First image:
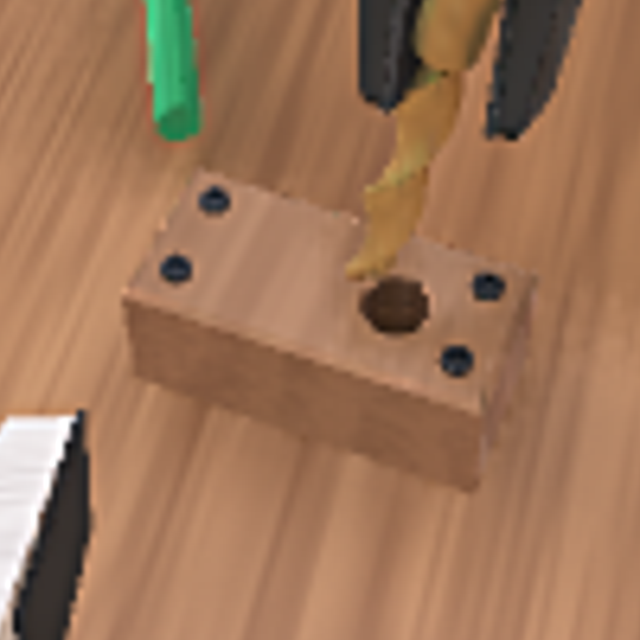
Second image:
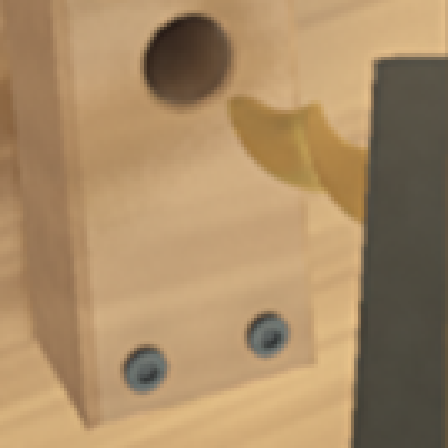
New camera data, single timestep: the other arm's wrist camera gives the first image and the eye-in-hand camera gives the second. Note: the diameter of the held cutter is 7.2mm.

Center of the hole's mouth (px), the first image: (396, 304)
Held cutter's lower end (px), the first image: (370, 266)
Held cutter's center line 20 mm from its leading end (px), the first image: (402, 173)
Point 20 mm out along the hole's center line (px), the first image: (402, 207)
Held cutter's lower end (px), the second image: (259, 121)
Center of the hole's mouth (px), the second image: (189, 61)
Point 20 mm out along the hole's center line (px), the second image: (268, 138)
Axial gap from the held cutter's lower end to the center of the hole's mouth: 10.3 mm
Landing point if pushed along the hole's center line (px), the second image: (219, 83)
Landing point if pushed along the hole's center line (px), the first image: (368, 314)

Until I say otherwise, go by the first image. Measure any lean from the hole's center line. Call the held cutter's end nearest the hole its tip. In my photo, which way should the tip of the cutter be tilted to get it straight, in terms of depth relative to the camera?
Toward the camera

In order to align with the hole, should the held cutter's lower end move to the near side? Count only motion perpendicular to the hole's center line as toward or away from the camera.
No

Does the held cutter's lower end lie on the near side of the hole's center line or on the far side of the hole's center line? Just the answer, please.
Near side

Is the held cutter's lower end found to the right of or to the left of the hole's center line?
Left
